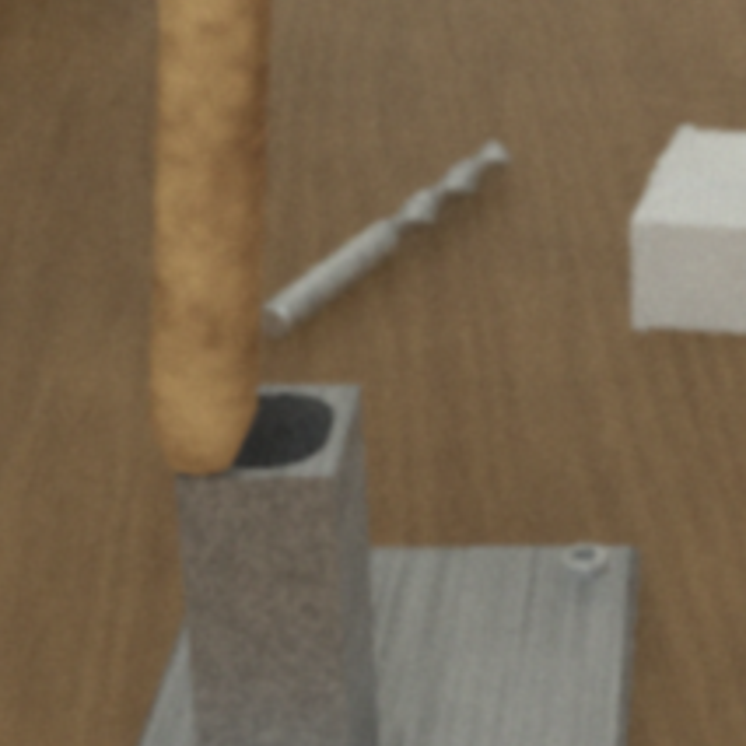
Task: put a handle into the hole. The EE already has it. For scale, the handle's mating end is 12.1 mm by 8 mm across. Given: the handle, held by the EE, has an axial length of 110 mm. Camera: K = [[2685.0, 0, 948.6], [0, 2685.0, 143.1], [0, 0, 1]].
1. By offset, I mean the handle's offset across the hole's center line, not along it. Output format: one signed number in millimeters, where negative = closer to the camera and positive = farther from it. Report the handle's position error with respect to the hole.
-5.2
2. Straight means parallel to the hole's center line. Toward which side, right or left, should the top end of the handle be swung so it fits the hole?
left
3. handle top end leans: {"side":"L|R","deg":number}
{"side":"R","deg":5}
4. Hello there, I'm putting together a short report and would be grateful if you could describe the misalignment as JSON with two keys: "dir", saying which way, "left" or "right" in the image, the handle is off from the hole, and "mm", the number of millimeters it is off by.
{"dir": "left", "mm": 5.7}
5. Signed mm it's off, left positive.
5.7 mm
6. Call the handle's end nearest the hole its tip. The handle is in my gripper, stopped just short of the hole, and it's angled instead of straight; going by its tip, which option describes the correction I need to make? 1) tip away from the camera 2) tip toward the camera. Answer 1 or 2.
1
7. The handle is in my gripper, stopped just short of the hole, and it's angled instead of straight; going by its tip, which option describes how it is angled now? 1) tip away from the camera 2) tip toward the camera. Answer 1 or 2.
2
